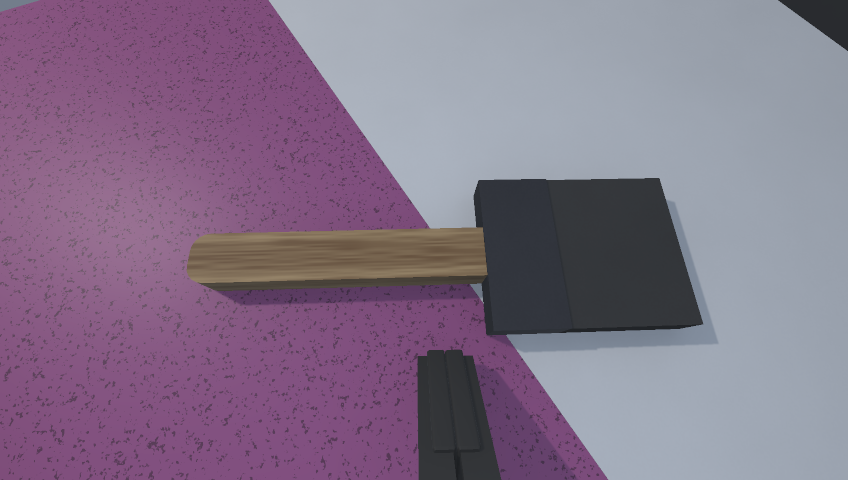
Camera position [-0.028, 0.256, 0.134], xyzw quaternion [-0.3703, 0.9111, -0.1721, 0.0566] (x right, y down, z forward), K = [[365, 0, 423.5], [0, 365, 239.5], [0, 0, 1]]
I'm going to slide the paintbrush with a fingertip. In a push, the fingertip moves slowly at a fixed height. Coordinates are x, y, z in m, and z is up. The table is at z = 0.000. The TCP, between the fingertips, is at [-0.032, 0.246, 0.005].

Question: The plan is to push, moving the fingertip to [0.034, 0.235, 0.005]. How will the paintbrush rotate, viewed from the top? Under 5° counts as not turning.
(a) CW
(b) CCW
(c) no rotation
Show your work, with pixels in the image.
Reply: The push goes from [444, 364] to [336, 216].
In the image, it goes mostly up.
The center of mass is at [493, 255].
The push's line passes left of the center of mass.
Pushing up, left of the center of mass, turns it clockwise.
Answer: a
